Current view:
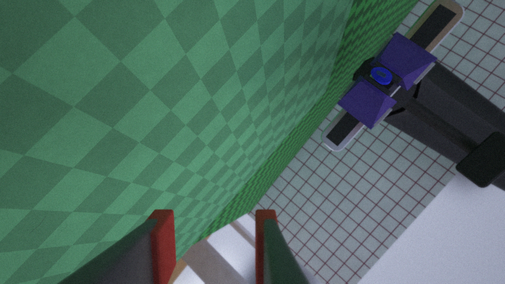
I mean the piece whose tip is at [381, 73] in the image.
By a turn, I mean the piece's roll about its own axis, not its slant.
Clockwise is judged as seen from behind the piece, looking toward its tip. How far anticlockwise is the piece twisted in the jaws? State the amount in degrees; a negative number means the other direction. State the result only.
-8

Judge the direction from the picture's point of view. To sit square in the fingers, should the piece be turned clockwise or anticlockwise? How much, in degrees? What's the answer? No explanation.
8 degrees clockwise
